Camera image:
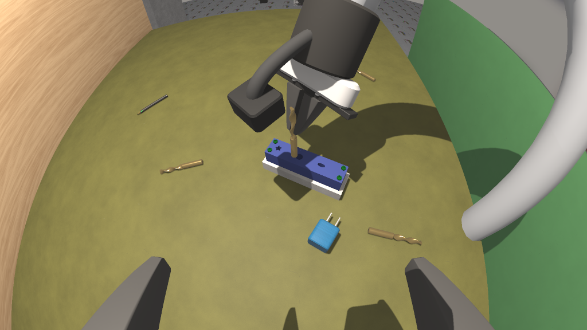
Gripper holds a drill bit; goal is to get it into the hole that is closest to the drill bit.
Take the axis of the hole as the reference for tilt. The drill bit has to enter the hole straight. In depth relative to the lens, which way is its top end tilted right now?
Away from the lens

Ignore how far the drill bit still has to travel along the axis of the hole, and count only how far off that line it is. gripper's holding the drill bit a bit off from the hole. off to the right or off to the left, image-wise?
to the left

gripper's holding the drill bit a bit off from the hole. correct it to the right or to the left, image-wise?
to the right

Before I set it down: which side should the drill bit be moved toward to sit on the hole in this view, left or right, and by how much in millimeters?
Right, 6.8 millimeters
